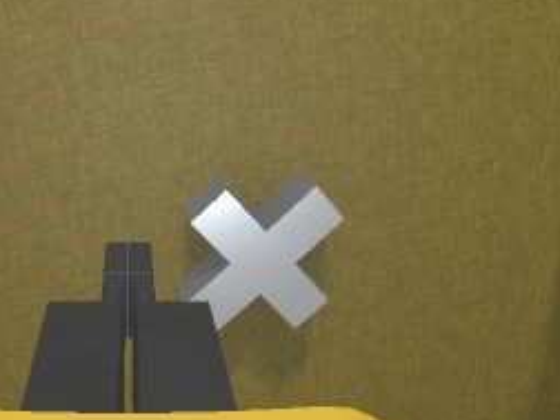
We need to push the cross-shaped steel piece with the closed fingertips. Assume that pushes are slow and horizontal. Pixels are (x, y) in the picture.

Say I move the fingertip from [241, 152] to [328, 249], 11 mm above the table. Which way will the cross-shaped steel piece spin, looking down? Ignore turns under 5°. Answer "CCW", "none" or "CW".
CW
